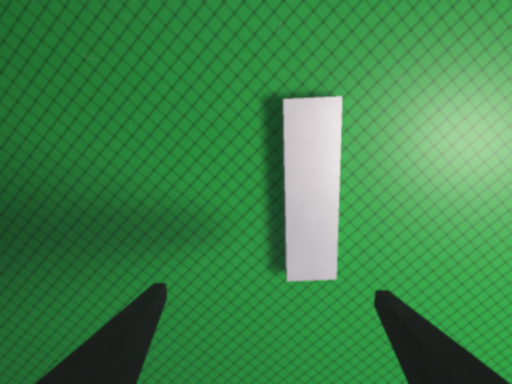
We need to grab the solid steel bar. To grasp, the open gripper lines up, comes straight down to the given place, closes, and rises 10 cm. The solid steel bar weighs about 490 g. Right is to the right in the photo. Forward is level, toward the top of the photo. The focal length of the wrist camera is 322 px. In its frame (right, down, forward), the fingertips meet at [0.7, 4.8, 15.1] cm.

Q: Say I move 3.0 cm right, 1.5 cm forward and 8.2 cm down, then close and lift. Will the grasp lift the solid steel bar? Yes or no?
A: Yes

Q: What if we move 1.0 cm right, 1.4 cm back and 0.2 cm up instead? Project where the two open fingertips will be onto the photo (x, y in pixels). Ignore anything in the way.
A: [189, 317] and [393, 324]

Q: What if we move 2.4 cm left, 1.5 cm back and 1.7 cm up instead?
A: [104, 343] and [330, 350]

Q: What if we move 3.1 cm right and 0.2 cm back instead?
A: [232, 294] and [439, 300]

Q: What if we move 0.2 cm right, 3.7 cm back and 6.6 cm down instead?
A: [199, 280] and [339, 285]

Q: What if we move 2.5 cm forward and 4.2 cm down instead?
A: [182, 209] and [353, 215]

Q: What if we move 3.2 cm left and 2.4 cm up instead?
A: [70, 324] and [315, 331]

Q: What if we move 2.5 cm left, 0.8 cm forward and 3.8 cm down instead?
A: [139, 239] and [309, 245]
